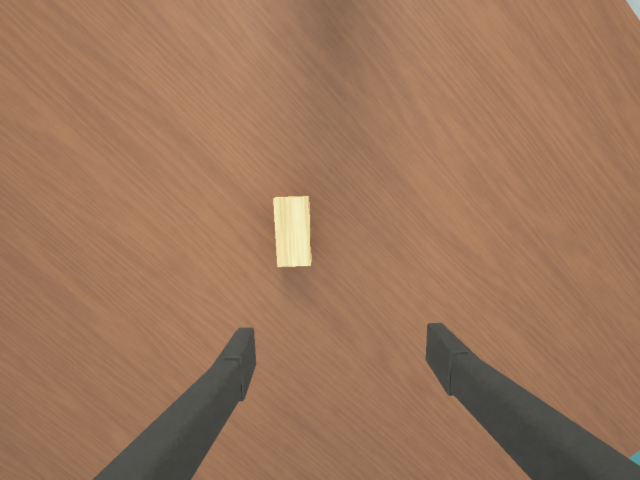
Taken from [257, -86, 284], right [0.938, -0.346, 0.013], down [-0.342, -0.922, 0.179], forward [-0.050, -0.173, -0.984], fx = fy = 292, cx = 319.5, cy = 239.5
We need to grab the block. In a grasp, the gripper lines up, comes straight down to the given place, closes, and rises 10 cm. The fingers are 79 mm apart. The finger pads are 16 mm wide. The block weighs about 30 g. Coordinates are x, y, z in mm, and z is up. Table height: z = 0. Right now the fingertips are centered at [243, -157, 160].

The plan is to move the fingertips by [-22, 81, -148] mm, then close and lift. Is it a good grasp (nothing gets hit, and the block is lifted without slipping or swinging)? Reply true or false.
false

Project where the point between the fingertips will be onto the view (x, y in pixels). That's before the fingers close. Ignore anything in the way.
[275, 190]
